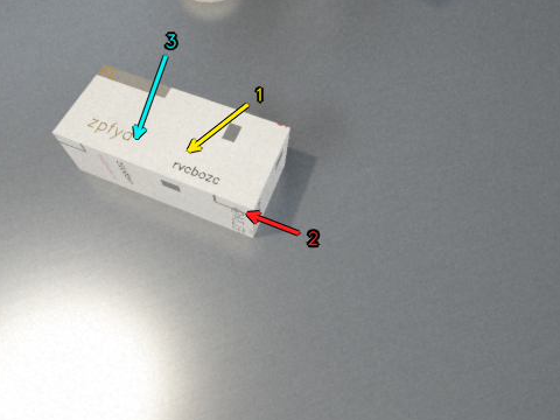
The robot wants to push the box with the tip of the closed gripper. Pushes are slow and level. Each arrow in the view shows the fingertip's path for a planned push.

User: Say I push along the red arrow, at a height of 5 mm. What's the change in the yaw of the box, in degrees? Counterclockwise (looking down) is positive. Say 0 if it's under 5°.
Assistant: 0
